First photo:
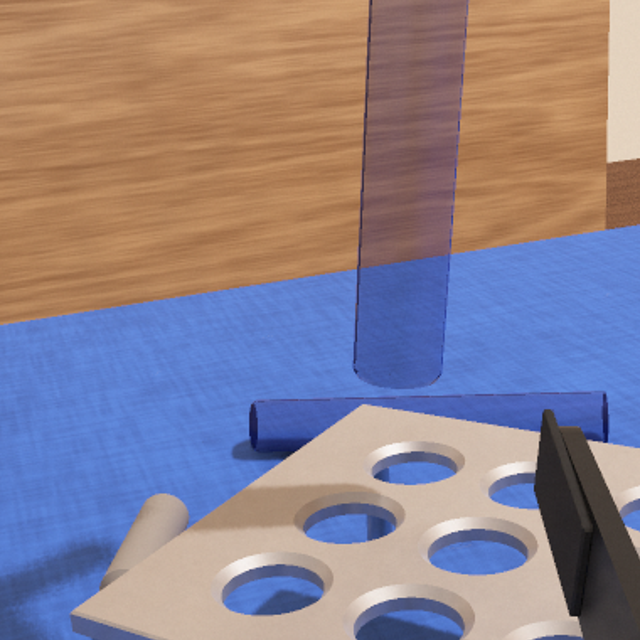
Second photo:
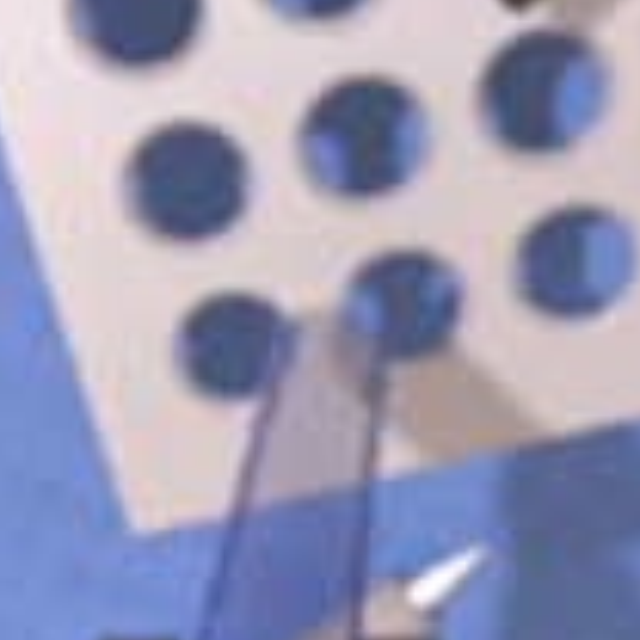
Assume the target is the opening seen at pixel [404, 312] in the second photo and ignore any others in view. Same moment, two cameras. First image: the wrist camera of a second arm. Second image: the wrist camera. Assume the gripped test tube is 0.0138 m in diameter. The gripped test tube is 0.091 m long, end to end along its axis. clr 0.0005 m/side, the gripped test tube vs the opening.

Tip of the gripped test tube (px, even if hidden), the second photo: (329, 360)
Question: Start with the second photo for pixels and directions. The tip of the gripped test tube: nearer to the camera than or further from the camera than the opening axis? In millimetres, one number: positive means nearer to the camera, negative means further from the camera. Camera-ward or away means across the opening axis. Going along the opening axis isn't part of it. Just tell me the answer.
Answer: 3.6
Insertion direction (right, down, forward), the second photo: [-0.01, -0.53, 0.85]
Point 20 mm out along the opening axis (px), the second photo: (416, 374)
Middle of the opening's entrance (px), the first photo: (349, 516)
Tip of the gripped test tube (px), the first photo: (397, 375)
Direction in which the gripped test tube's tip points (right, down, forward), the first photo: [-0.03, 0.94, 0.35]
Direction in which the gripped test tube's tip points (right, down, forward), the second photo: [0.09, -0.48, 0.87]
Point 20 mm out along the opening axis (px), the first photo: (341, 398)
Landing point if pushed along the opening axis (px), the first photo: (403, 497)
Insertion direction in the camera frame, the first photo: [0.07, 0.93, 0.37]
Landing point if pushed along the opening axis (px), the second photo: (324, 296)
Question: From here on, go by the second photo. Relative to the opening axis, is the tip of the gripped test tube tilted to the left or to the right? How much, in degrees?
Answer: Right, 4.9°
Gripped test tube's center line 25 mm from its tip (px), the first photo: (406, 215)
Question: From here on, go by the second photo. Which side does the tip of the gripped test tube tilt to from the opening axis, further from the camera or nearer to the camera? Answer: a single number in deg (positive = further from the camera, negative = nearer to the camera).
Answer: 3.8
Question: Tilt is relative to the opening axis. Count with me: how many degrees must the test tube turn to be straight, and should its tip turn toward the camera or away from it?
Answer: 3.8 degrees, toward the camera.
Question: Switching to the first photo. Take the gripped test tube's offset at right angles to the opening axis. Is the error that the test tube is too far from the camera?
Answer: Yes
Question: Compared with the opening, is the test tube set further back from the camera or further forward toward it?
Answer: Further back
